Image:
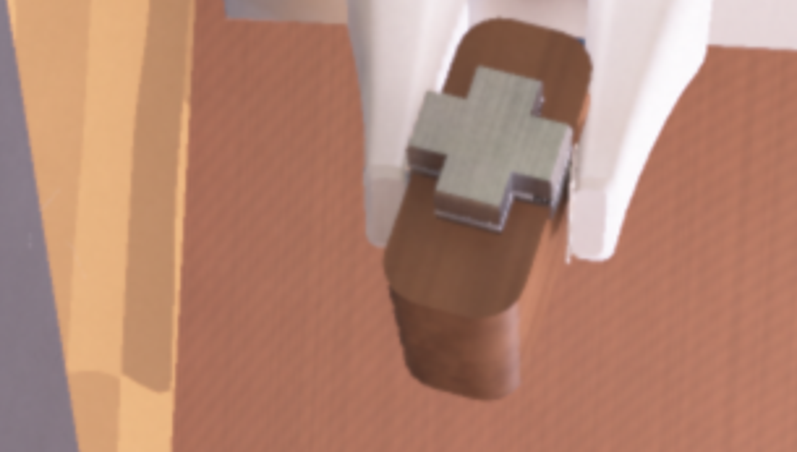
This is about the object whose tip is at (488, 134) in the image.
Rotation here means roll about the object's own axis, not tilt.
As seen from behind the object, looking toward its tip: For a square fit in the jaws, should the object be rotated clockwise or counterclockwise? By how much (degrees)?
Clockwise, 12.2 degrees
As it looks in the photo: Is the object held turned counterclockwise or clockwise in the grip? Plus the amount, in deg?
Clockwise, 12.2 degrees
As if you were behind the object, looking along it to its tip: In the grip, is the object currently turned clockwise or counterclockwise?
Counterclockwise
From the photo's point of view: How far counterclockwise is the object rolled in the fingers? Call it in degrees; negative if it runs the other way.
-12.2
